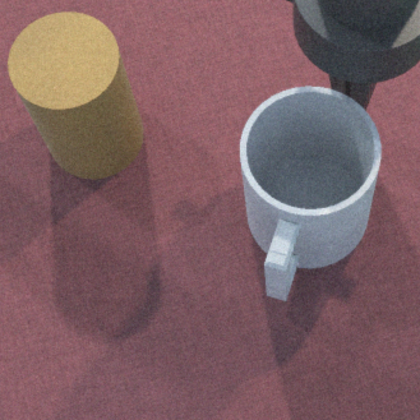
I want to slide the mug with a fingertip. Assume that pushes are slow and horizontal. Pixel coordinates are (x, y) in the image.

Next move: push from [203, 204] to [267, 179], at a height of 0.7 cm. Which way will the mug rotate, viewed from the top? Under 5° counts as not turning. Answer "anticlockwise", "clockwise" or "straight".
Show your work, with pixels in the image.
In the image, it goes mostly right.
The center of mass is at [305, 195]. Projected to the push's height, it's at [305, 215].
The push's line passes above the center of mass.
Pushing right, above the center of mass, turns it clockwise.
Answer: clockwise
